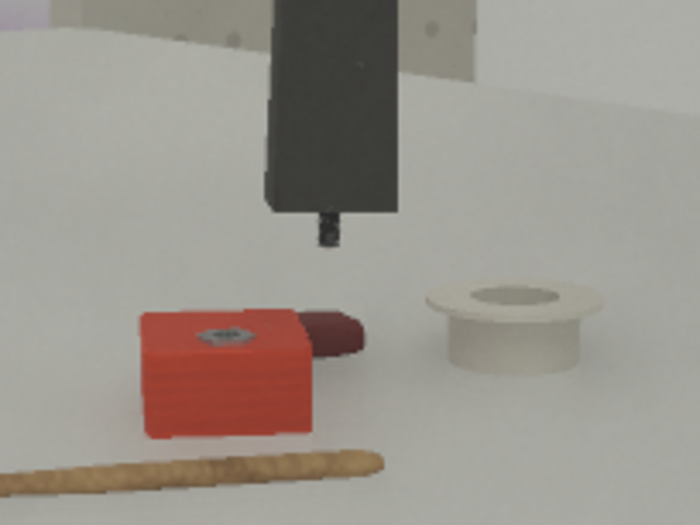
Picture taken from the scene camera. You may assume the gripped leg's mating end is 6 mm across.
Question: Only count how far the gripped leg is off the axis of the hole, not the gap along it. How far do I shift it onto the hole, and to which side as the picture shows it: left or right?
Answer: 25.2 mm to the left
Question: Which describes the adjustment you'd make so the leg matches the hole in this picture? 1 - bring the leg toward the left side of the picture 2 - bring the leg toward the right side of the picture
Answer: 1
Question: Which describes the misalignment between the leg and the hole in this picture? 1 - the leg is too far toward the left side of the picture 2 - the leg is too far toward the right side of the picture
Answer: 2
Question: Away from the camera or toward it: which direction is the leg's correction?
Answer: Toward the camera.
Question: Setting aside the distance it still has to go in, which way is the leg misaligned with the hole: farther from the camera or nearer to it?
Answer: Farther
